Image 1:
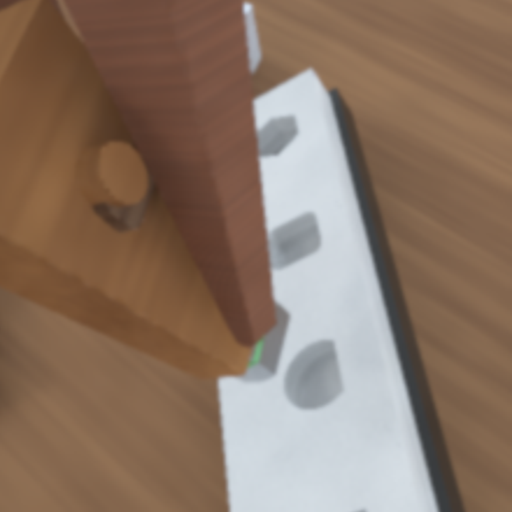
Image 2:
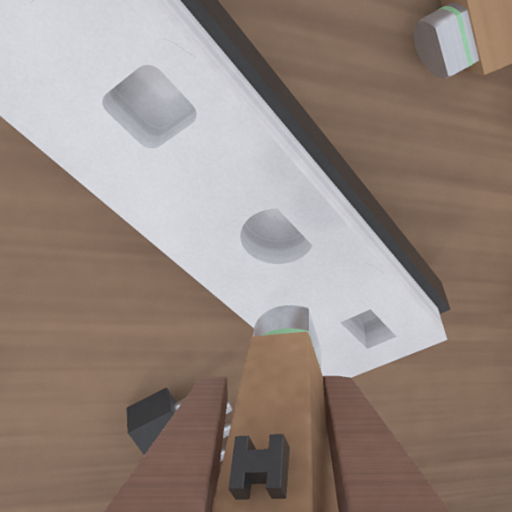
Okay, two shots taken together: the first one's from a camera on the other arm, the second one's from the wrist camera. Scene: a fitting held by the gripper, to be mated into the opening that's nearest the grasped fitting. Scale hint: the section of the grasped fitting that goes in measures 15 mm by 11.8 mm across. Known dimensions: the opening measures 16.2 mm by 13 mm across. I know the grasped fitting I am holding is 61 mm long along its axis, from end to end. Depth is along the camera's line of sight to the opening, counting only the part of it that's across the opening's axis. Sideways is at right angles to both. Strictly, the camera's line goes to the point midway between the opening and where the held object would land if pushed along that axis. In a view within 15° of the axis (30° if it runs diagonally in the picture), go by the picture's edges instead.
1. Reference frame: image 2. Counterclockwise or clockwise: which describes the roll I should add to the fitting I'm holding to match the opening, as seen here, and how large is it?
Counterclockwise, 23°.
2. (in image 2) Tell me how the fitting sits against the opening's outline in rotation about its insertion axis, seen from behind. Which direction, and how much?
Clockwise, 23 degrees
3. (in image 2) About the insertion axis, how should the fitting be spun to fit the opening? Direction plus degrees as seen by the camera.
CCW 23°
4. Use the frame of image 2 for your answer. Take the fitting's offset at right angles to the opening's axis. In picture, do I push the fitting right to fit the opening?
No
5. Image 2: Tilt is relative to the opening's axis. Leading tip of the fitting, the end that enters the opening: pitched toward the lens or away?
Toward the lens
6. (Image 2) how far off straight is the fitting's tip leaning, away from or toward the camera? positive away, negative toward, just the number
-2°
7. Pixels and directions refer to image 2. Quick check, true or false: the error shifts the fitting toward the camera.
False
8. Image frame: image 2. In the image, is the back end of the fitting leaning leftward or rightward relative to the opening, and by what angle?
Leftward, 3°
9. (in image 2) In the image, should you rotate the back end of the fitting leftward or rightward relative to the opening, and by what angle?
Rightward, 3°
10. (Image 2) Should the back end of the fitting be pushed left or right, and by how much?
Right, 3°
